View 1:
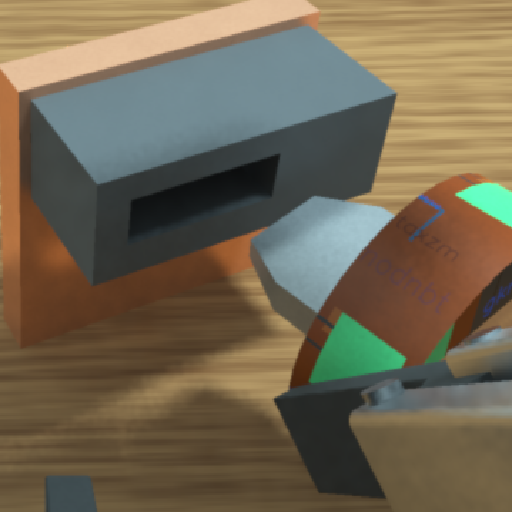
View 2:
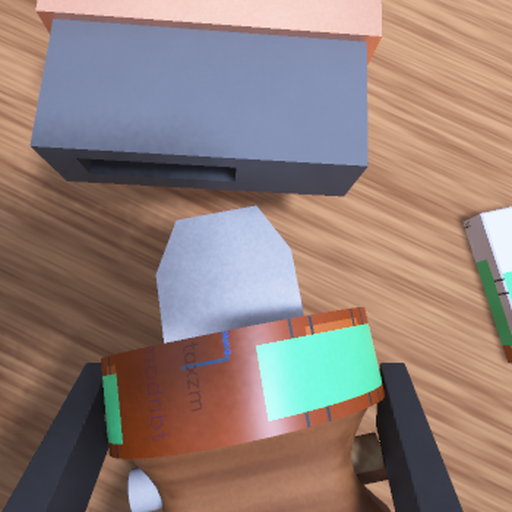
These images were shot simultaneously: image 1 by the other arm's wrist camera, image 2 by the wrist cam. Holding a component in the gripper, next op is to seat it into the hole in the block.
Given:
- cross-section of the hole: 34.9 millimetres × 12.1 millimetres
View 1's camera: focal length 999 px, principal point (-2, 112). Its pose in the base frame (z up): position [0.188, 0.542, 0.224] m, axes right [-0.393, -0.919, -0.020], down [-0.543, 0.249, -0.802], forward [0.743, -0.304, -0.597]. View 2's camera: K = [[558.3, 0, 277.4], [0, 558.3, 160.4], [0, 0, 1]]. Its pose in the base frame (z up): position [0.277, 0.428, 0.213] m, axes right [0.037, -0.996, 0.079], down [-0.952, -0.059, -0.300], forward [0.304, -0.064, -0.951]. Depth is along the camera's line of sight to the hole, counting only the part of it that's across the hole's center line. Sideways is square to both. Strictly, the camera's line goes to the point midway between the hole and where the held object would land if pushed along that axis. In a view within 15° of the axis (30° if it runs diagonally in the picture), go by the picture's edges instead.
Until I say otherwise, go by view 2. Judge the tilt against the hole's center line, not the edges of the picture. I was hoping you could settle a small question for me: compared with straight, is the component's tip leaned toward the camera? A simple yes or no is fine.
No
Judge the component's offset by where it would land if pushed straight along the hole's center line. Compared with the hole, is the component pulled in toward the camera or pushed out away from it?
Pushed out
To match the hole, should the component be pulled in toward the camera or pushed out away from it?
Pulled in
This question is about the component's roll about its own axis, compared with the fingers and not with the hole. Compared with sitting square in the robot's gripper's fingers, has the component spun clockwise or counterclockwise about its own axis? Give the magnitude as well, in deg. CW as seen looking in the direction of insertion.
0°
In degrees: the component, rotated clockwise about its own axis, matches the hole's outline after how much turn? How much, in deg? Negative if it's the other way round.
4
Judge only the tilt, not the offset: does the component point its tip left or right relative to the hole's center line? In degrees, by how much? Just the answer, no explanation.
left, 13°
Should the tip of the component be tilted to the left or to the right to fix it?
The tip should be tilted to the right.
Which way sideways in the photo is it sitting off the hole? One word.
right
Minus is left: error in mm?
14.1 mm
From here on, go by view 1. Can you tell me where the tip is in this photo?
(282, 225)
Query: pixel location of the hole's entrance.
(204, 198)
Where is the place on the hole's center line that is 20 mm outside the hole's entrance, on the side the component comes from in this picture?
(262, 263)
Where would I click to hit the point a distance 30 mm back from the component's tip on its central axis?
(408, 312)
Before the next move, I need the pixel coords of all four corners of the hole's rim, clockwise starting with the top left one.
(130, 200), (280, 153), (272, 197), (127, 245)
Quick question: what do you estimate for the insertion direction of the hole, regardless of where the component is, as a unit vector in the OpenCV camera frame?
[-0.39, -0.54, 0.74]
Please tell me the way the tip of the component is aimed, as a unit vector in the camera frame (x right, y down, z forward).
[-0.59, -0.46, 0.67]
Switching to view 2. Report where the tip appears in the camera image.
(217, 215)
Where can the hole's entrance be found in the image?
(160, 170)
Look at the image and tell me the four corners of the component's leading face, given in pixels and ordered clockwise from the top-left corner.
(176, 220), (256, 205), (257, 210), (179, 224)
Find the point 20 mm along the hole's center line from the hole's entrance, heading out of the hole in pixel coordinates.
(150, 257)
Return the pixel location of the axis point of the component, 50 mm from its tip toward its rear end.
(254, 444)
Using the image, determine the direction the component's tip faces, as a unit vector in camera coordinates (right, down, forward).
[-0.19, -0.94, 0.30]
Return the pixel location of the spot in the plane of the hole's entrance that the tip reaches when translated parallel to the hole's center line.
(220, 180)
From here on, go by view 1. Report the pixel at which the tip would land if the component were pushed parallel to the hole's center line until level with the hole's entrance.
(257, 200)
